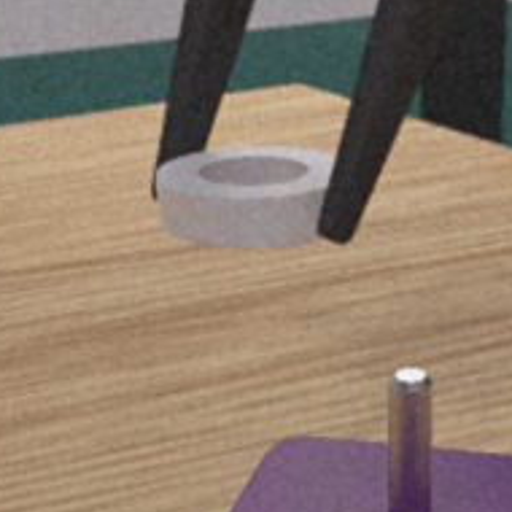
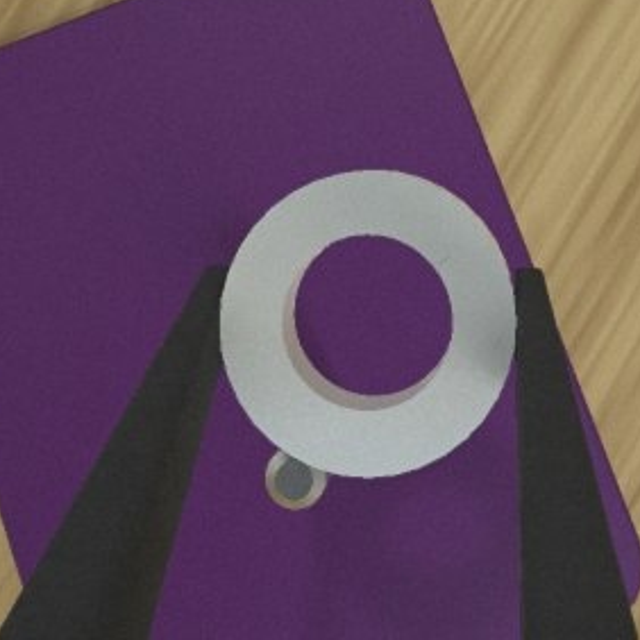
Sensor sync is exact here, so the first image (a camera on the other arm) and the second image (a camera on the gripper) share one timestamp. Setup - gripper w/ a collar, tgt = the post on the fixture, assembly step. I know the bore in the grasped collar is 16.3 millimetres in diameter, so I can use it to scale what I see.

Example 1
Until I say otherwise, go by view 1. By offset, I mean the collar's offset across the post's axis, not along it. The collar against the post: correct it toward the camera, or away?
away
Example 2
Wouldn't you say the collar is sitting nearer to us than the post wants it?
Yes
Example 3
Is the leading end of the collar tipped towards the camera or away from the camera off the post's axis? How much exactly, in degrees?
0°
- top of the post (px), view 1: [410, 374]
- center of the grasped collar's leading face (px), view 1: [255, 218]
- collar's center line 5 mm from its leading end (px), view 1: [254, 185]
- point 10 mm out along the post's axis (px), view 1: [411, 319]
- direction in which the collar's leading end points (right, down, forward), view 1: [0.01, 0.91, 0.42]
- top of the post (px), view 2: [293, 480]
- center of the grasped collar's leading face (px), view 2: [374, 311]
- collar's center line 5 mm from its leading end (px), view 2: [369, 318]
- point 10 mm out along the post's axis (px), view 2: [280, 502]
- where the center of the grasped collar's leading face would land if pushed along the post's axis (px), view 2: [398, 281]
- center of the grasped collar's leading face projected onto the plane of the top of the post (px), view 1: [265, 410]
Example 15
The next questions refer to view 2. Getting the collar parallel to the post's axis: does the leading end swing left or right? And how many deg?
0°
